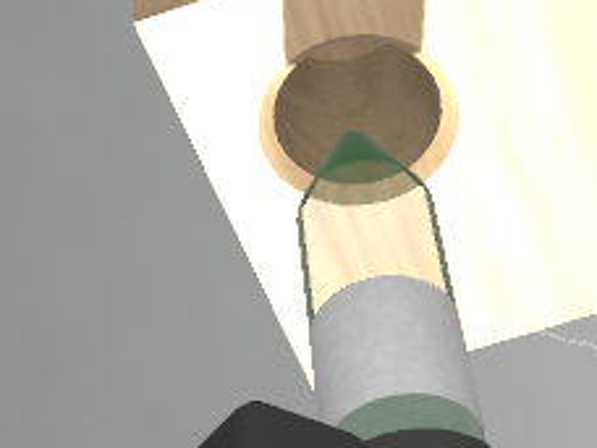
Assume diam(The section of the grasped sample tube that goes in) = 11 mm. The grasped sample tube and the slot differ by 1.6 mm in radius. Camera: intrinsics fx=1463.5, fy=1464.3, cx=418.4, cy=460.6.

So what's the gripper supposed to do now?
It's lined up and straight, so push it straight in.
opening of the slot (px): (359, 124)
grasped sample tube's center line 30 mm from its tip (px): (396, 399)
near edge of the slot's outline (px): (347, 50)
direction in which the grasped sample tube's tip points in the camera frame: [-0.13, -0.73, 0.67]
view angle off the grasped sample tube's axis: 35.6°
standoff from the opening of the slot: 1.7 mm
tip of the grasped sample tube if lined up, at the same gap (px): (361, 135)
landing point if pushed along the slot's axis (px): (352, 132)
